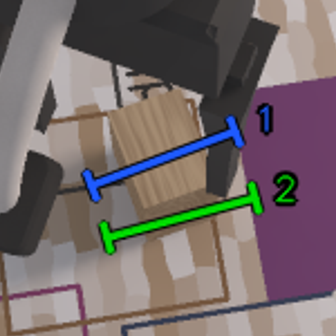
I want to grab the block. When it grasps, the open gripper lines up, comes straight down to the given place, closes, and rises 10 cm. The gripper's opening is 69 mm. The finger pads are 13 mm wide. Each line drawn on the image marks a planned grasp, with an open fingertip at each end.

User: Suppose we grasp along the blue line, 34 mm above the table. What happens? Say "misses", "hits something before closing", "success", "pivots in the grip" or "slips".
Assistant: success
